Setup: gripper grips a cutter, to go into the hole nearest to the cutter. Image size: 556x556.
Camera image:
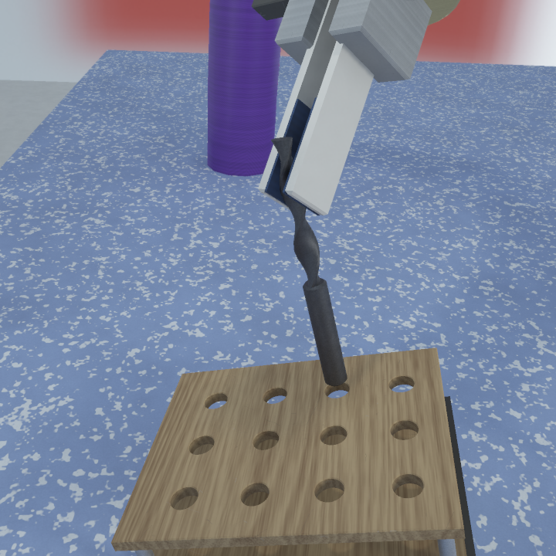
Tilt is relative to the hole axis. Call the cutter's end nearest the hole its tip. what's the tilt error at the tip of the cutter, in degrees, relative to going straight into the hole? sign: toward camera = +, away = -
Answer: +3°
